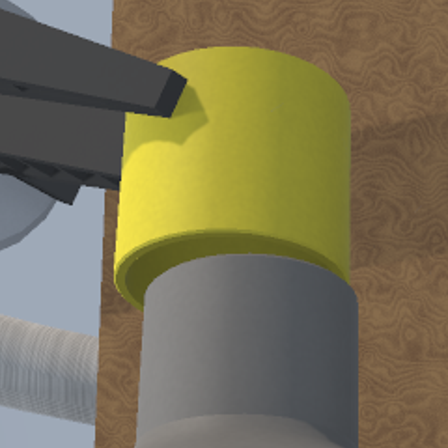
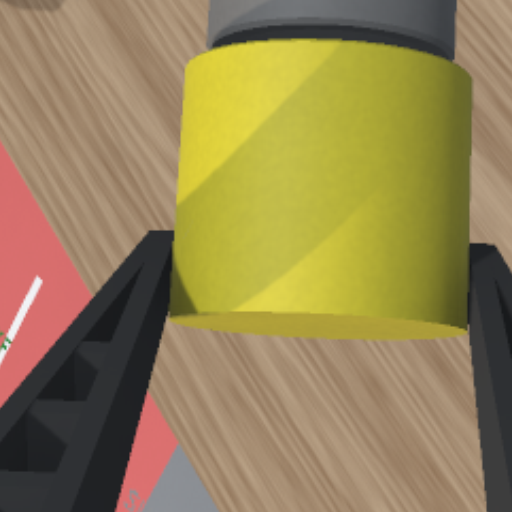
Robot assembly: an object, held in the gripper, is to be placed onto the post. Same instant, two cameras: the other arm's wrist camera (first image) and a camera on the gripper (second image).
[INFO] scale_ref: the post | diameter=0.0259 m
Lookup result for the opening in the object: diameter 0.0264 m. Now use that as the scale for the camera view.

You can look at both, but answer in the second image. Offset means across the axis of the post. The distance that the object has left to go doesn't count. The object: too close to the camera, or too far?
Too close
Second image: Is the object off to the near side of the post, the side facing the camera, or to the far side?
near
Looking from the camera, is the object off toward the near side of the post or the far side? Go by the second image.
Near side
